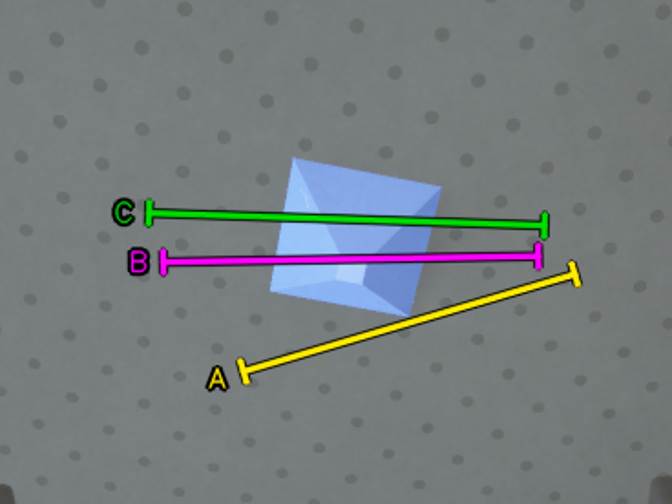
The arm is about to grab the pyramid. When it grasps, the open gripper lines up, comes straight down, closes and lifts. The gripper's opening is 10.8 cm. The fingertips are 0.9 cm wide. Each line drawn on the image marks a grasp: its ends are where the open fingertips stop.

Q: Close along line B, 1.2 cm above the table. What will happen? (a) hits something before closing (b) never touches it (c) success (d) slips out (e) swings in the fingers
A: d
